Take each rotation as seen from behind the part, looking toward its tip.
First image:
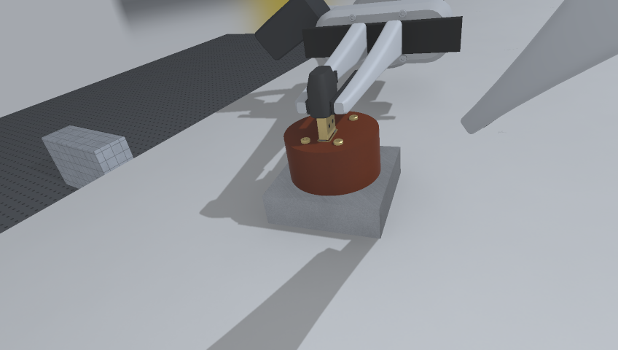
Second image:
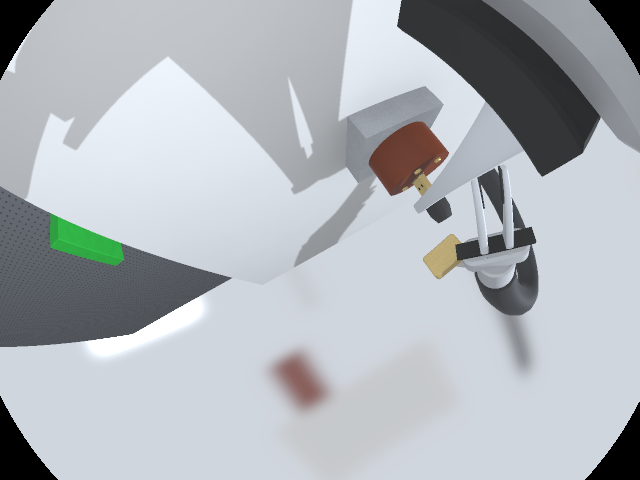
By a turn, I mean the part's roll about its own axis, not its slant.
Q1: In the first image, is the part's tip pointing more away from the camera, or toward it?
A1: Away
